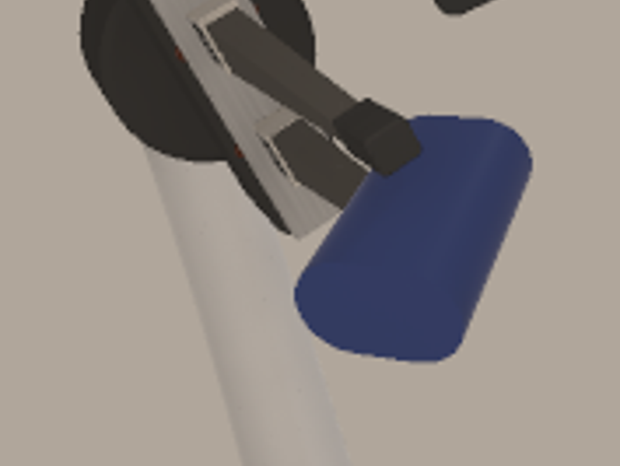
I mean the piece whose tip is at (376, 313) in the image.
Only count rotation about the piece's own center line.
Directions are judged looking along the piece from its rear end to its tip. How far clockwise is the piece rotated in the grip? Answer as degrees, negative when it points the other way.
-19

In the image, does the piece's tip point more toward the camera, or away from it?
Toward

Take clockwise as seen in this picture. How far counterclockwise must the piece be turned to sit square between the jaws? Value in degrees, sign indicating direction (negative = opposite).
+19

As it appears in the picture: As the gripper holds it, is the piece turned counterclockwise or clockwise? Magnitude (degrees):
Clockwise, 19 degrees

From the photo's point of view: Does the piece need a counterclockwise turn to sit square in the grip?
Yes
